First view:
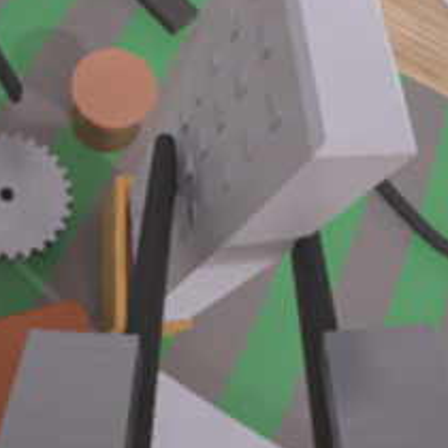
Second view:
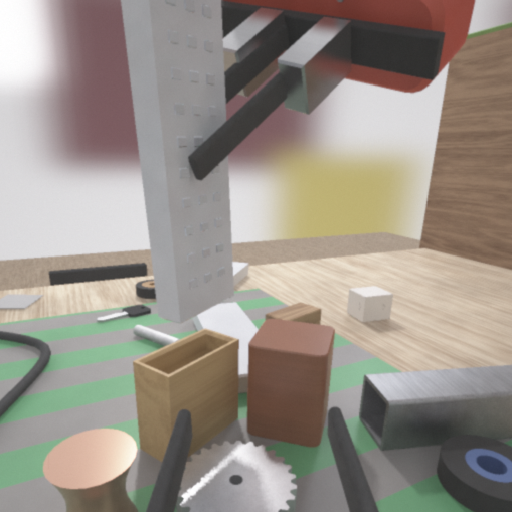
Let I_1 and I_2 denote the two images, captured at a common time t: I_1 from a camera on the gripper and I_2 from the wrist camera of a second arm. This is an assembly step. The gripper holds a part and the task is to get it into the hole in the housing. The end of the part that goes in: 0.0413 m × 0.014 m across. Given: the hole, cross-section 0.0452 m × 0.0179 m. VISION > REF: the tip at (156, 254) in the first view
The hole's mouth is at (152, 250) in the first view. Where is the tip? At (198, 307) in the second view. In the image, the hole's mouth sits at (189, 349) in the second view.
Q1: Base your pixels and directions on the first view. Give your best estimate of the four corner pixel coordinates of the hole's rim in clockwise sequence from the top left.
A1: (125, 185), (177, 187), (181, 317), (126, 317)
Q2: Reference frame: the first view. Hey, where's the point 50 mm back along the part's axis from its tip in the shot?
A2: (193, 205)
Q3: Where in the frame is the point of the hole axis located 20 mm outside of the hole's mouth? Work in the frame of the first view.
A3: (162, 239)
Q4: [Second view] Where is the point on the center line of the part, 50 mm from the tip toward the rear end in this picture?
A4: (190, 205)
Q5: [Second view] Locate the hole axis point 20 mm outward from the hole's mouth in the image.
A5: (188, 312)
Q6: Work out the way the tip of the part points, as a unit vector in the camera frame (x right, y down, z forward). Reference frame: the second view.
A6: [0.03, 0.93, 0.36]
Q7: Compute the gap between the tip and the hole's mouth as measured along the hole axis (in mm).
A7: 22 mm
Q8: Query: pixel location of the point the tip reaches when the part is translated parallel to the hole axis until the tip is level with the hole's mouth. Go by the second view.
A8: (199, 347)
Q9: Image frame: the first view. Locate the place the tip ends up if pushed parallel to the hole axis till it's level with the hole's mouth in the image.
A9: (146, 266)
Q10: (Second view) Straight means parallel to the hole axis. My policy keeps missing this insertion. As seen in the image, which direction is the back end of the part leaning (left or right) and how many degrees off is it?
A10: Left, 3 degrees
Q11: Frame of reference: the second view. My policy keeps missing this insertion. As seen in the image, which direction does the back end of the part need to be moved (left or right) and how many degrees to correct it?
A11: Right, 3 degrees
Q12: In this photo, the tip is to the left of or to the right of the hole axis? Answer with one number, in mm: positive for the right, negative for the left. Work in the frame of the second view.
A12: 5
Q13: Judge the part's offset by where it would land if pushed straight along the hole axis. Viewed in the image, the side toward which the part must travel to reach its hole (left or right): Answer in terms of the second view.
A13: Left
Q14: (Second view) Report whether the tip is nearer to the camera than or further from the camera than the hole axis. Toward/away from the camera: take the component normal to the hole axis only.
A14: Further
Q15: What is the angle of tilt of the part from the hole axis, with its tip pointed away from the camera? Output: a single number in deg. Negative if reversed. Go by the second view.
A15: 1
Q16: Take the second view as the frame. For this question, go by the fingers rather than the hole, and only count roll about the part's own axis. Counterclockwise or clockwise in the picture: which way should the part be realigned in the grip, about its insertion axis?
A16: clockwise
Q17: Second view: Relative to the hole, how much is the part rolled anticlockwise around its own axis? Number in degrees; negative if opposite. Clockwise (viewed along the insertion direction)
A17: 2
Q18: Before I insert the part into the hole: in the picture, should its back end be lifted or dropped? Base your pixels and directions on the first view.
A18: Dropped
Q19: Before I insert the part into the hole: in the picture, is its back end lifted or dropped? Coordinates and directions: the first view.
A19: Lifted
